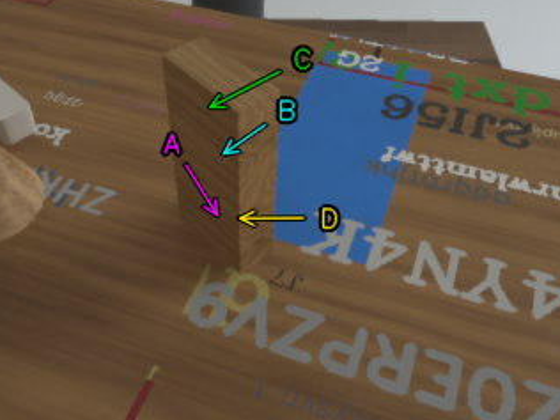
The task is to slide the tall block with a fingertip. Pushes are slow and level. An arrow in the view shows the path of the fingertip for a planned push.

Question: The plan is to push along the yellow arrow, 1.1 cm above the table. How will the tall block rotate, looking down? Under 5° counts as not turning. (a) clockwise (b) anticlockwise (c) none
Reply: a
